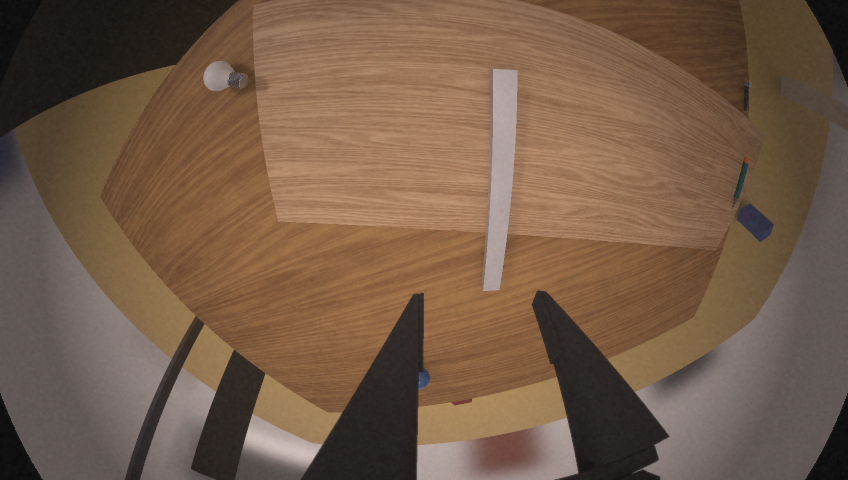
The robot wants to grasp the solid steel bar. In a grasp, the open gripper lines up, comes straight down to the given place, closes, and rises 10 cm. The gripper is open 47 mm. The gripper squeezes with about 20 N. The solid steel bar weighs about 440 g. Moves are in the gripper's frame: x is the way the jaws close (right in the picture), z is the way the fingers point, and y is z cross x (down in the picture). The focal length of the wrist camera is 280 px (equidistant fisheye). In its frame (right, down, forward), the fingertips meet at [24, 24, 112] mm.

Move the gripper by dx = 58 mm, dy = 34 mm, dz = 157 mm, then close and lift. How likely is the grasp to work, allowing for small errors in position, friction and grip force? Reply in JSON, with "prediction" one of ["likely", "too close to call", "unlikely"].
{"prediction": "too close to call"}
